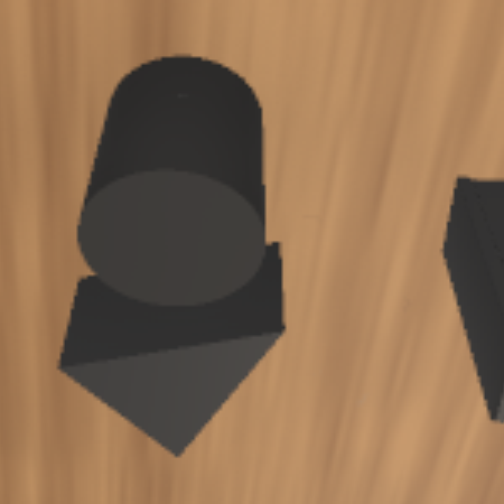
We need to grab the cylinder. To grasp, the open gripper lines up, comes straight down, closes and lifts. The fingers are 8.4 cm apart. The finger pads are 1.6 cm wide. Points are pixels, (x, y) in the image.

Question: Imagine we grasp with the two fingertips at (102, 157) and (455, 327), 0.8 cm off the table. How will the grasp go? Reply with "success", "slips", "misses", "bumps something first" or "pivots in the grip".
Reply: bumps something first
